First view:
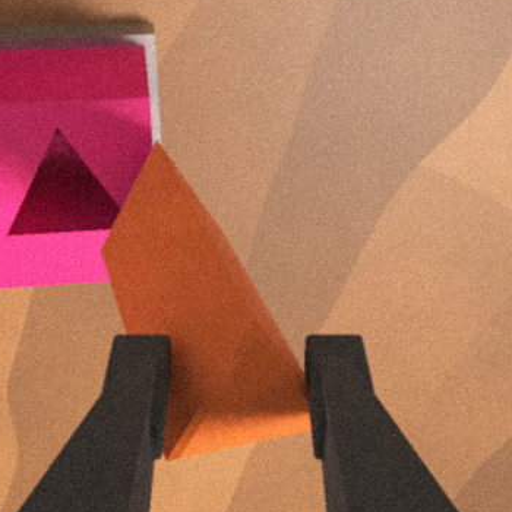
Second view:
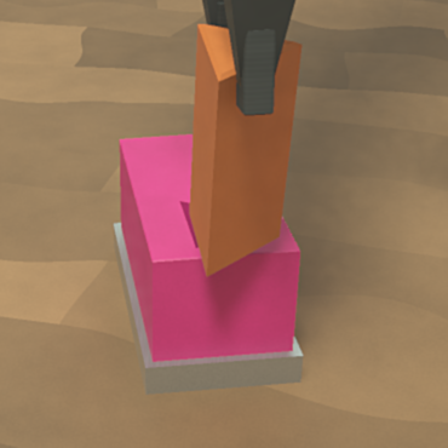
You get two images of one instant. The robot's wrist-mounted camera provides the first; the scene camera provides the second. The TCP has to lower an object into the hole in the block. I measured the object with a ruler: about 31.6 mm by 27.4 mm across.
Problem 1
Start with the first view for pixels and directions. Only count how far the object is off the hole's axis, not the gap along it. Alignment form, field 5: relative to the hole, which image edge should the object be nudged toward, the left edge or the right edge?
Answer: Left edge
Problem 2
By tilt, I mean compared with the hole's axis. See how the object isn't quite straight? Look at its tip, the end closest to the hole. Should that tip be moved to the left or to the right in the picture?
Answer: Right
